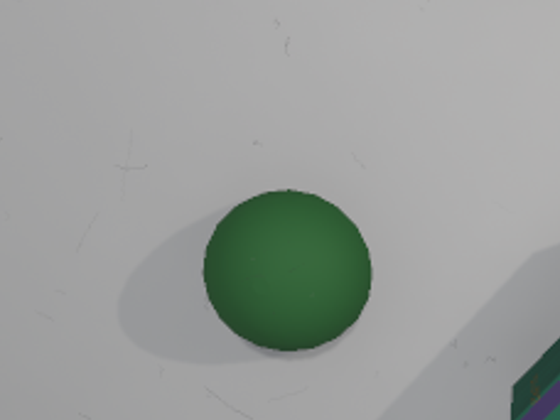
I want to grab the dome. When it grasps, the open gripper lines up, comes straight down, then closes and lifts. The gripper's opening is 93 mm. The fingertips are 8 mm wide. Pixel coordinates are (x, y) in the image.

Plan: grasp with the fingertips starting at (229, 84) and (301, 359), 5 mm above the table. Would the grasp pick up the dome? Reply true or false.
true
